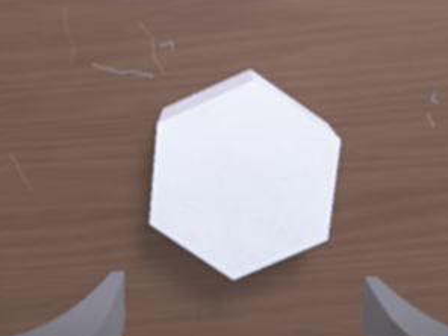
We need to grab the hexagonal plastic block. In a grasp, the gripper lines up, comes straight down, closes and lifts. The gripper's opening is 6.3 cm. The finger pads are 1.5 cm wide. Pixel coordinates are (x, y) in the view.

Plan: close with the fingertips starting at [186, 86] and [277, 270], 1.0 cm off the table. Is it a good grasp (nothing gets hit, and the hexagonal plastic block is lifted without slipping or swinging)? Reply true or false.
true
